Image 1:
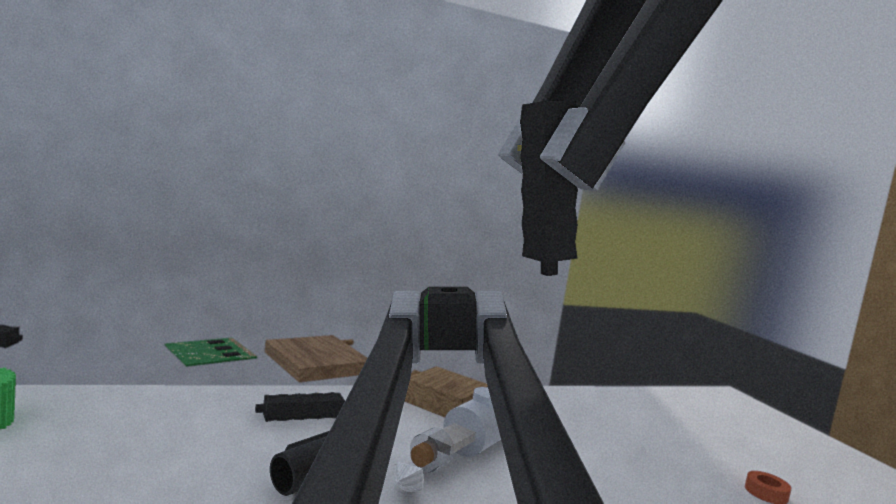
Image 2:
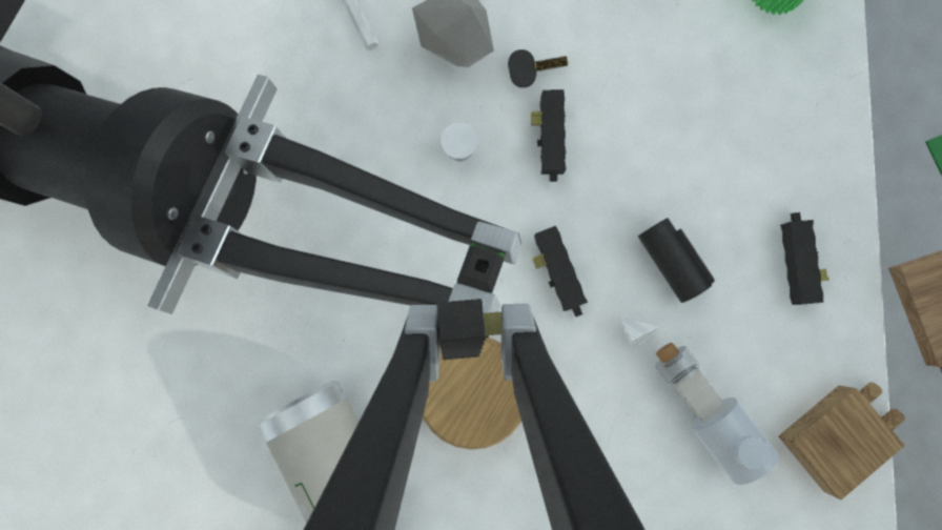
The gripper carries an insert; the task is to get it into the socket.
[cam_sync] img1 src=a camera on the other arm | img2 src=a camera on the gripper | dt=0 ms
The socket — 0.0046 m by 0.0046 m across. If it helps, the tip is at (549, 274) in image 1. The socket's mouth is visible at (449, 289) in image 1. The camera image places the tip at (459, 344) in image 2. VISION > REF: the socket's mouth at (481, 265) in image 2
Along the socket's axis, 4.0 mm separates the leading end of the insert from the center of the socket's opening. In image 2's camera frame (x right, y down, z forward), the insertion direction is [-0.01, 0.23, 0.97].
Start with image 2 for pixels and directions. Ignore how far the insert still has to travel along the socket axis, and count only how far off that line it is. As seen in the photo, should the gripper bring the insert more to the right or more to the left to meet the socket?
It should bring it more to the right.
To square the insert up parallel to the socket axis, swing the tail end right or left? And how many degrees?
1° left
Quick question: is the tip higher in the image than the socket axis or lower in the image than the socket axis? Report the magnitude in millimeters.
28.1 mm lower
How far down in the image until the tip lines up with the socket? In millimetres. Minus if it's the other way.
-28.1
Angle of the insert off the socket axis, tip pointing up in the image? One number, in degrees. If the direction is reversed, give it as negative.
-2
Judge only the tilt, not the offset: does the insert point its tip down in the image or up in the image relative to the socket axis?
down
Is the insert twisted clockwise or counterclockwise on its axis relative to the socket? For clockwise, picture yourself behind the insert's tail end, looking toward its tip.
counterclockwise
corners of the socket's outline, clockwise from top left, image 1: (441, 287), (457, 287), (457, 291), (441, 291)
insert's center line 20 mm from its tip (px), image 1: (548, 205)
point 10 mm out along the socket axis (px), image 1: (449, 255)
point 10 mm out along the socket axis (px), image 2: (482, 258)
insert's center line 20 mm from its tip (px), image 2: (460, 335)
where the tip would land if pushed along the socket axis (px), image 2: (459, 345)
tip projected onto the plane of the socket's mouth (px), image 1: (548, 287)
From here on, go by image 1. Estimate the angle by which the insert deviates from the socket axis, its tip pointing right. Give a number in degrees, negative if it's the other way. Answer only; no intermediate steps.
2
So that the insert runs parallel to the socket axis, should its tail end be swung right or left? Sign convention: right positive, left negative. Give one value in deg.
2
